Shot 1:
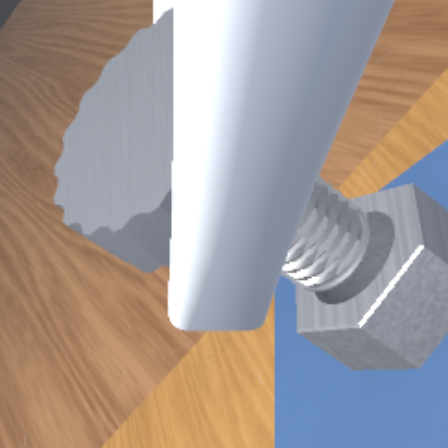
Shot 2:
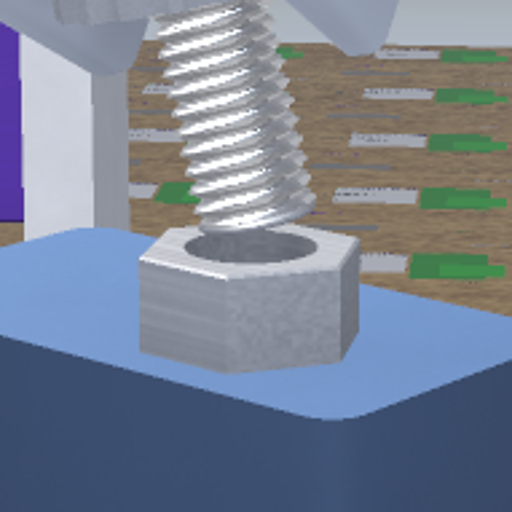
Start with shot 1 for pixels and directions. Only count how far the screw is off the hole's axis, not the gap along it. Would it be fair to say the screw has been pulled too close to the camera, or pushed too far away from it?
pushed

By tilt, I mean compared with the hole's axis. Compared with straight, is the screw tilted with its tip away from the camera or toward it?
It's tilted with its tip away from the camera.

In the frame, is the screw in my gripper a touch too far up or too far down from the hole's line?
down

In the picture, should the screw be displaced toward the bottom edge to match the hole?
No

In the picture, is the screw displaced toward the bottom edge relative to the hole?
Yes
